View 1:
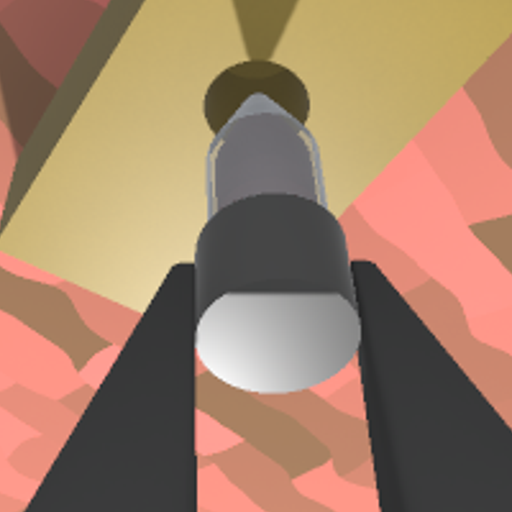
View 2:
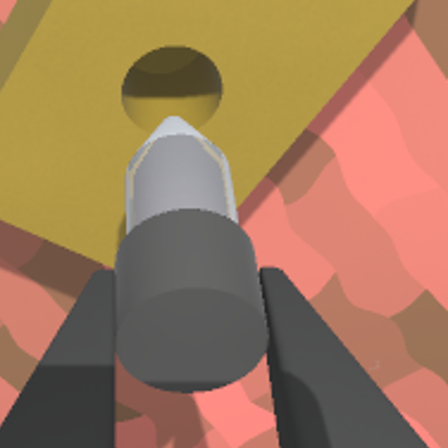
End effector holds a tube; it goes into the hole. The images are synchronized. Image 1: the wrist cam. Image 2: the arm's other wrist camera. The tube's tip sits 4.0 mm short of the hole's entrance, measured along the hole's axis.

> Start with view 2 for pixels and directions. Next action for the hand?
Tilt the tube's rear end 2.4° right, pivoting on its tip. Move the tube 0.6 mm right and 3.0 mm towards the camera. Then guide it straight in.

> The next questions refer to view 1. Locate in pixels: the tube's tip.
[258, 105]

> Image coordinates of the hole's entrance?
[256, 107]

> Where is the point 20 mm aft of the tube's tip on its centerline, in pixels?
[266, 198]

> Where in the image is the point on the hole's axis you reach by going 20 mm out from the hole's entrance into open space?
[257, 199]

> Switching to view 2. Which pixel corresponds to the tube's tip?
[173, 126]

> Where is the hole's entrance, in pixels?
[171, 93]

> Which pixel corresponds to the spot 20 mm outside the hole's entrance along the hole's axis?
[185, 173]

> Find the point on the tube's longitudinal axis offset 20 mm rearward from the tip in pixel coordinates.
[180, 213]

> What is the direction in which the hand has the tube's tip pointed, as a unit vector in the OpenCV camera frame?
[-0.01, -0.72, 0.70]

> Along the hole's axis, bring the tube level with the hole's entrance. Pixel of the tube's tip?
[170, 111]

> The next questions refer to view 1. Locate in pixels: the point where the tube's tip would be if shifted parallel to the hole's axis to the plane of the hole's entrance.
[257, 88]

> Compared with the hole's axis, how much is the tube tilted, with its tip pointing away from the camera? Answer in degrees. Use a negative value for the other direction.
+0.8

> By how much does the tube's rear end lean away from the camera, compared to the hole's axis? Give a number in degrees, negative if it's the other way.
-0.8
